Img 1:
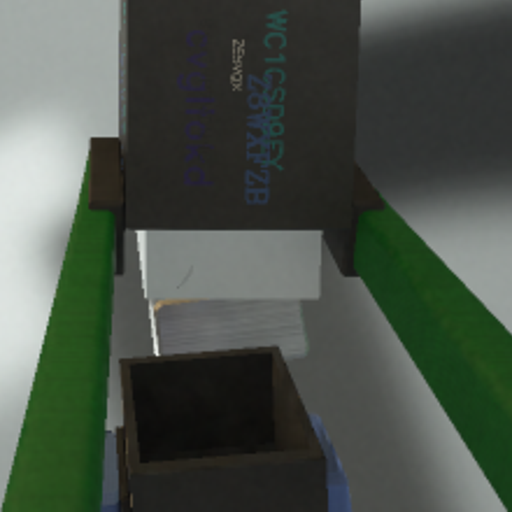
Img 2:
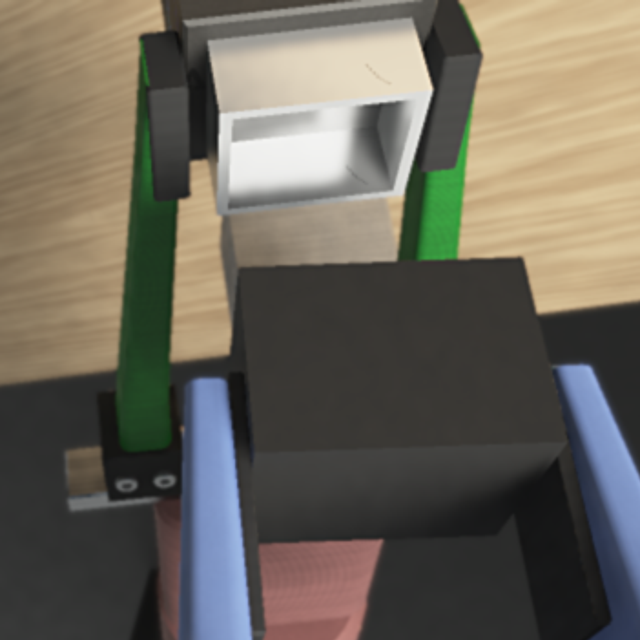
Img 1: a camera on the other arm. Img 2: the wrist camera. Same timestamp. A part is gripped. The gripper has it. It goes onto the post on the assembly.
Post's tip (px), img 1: (219, 261)
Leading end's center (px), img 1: (212, 402)
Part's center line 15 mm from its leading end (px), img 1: (215, 474)
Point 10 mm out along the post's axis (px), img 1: (218, 314)
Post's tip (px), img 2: (317, 157)
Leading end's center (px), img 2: (361, 323)
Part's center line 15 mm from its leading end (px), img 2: (376, 428)
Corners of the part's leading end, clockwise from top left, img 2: (238, 265), (523, 254), (464, 372), (226, 380)
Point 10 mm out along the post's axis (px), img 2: (329, 214)
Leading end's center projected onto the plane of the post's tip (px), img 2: (321, 146)
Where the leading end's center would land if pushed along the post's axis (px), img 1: (215, 254)
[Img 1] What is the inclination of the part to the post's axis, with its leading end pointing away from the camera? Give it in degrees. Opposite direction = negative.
-2
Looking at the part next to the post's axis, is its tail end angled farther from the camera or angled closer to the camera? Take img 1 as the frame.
Farther
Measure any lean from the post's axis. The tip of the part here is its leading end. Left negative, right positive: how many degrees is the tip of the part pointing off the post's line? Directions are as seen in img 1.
-3°
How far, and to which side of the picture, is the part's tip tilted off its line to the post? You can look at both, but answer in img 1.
3° to the left
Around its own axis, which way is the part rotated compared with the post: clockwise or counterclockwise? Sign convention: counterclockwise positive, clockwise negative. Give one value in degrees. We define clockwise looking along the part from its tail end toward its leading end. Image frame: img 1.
-2
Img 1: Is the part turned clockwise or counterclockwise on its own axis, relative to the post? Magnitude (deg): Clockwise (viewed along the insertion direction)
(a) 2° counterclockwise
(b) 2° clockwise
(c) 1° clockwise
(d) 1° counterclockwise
b
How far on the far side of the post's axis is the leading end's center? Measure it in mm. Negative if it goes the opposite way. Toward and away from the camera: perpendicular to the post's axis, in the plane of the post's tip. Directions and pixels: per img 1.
+2.0
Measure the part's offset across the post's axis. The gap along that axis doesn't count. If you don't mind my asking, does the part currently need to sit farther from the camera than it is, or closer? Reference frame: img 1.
closer
